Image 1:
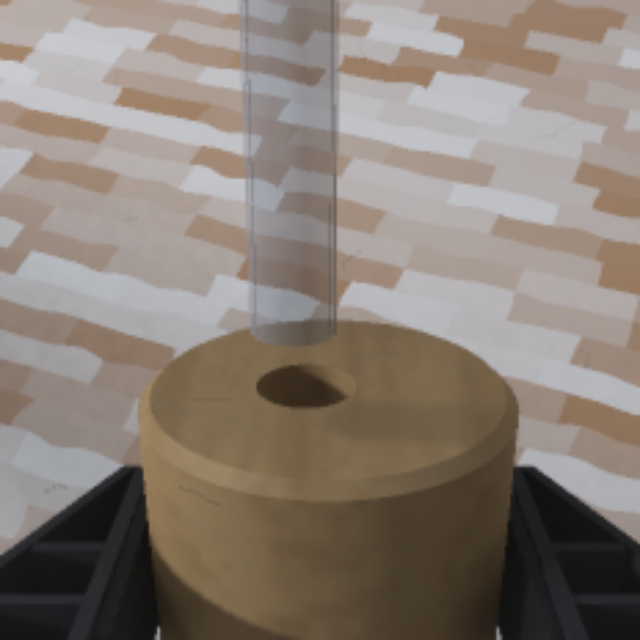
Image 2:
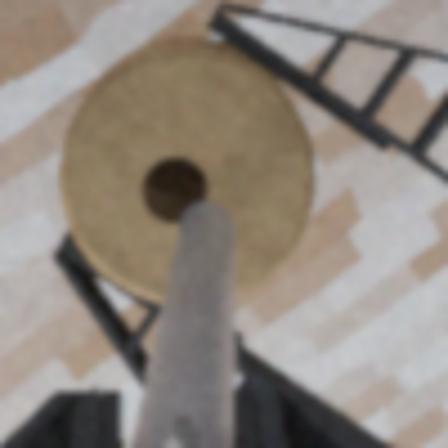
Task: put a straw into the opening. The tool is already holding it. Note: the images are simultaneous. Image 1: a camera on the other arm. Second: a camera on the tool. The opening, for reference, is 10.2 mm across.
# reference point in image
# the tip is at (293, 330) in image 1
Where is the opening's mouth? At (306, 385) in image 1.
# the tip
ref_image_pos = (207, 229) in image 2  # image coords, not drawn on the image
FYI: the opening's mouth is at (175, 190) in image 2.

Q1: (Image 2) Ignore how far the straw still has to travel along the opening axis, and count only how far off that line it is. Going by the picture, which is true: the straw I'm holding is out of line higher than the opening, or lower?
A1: lower
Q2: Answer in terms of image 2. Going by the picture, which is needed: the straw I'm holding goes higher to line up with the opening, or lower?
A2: higher
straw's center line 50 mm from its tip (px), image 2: (200, 290)
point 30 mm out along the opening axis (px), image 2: (173, 222)
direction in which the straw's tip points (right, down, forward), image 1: [0.00, 0.88, 0.47]
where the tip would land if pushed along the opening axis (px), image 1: (295, 414)
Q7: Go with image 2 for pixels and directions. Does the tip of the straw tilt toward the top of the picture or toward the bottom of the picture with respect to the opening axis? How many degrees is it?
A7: down, 1.1 deg
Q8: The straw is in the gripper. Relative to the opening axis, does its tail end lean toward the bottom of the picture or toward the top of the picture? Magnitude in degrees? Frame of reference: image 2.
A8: up, 1.1 deg
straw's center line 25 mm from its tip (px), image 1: (289, 43)
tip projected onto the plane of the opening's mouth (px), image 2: (206, 219)
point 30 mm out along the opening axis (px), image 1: (302, 79)
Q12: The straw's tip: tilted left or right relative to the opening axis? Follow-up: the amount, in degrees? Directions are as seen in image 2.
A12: right, 1.5 deg
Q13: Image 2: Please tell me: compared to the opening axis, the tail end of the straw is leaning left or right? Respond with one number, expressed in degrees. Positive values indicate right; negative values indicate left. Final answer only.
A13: -1.5
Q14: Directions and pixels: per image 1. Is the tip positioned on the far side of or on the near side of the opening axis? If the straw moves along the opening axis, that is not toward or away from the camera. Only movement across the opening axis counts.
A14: near side
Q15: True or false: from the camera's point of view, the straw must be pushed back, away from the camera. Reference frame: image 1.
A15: True
